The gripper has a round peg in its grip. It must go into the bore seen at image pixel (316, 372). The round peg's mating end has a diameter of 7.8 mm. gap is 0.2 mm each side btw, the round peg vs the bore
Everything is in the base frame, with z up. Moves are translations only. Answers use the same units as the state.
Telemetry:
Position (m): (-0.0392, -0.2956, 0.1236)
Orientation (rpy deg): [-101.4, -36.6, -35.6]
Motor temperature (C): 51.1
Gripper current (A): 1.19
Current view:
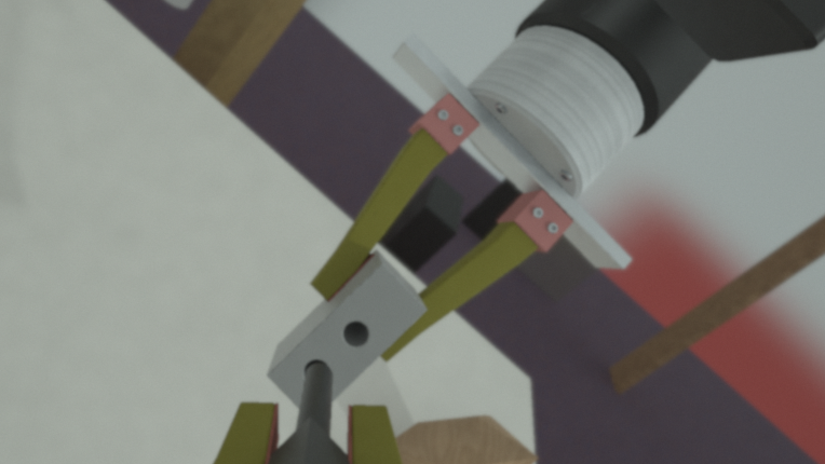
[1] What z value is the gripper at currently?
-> 0.1236
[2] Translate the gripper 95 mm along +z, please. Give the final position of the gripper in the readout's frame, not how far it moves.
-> (-0.0392, -0.2956, 0.2186)
